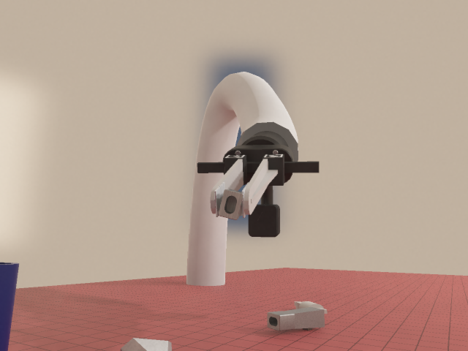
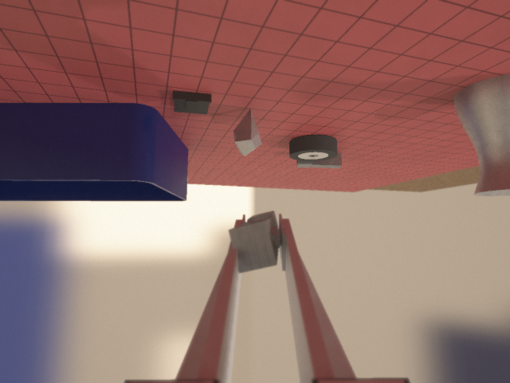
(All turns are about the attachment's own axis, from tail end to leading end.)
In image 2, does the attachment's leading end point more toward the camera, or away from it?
Away
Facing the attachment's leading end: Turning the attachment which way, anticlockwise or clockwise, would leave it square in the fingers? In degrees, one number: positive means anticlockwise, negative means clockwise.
+13
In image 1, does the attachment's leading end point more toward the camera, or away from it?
Toward
